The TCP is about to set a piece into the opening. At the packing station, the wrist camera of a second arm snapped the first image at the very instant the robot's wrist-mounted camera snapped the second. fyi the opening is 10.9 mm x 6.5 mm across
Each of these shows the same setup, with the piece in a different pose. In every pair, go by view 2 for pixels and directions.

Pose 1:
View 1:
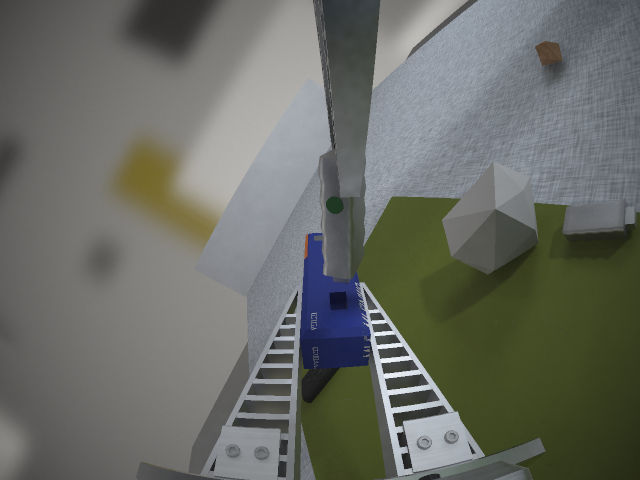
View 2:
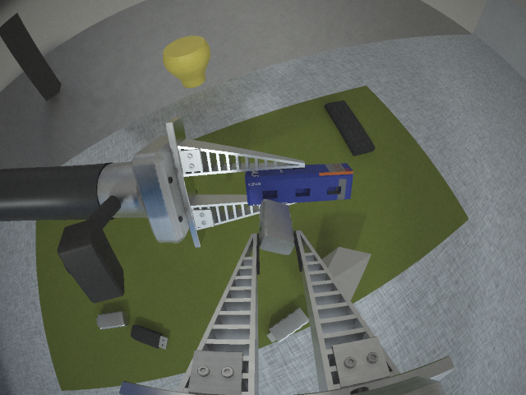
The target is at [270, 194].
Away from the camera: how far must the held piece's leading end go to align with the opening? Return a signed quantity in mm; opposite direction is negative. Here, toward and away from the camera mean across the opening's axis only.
-2.6
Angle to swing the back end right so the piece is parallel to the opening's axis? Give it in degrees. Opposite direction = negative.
0
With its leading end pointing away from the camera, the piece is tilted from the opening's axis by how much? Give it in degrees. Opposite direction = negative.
0
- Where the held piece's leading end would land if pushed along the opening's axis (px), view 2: [273, 197]

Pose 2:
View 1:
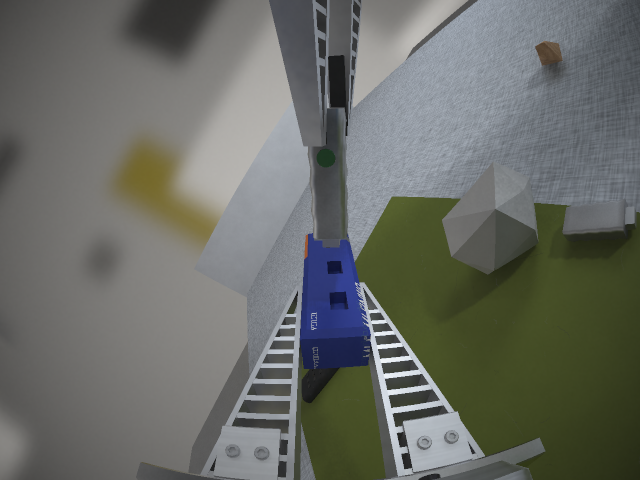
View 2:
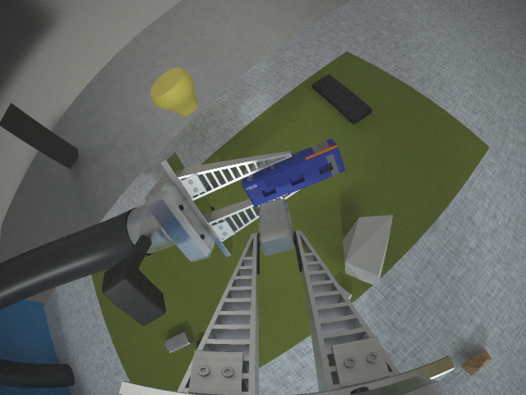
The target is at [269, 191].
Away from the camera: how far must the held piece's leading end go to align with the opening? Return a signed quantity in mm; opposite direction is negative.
2.8
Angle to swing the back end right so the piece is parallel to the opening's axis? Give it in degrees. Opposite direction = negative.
0
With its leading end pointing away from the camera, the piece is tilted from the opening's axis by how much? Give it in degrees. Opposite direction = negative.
1
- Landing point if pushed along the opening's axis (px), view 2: [272, 188]

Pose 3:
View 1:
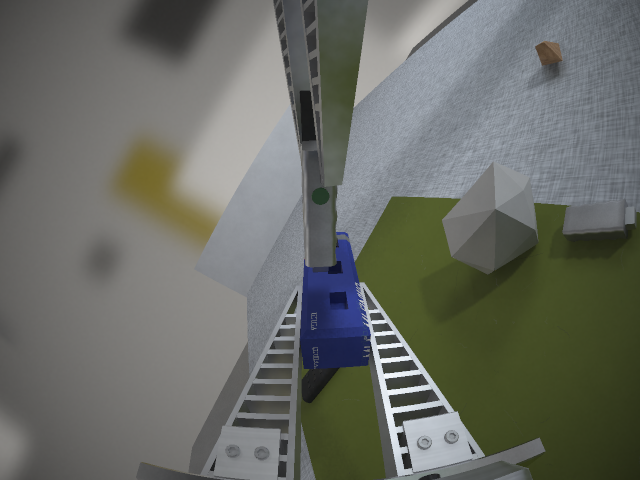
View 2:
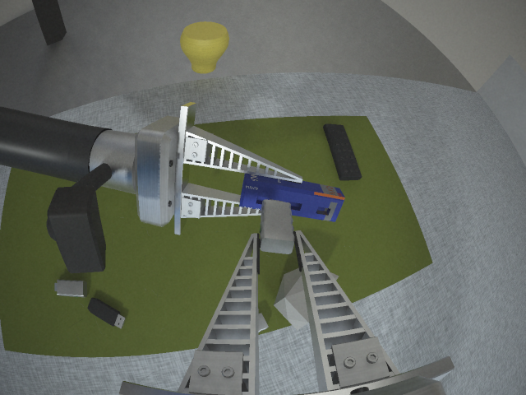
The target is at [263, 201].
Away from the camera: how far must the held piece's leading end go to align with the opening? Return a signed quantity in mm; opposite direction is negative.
4.4
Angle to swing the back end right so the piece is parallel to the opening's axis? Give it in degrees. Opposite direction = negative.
2
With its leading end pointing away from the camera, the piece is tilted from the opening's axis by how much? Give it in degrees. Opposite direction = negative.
-1
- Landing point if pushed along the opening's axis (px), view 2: [274, 195]
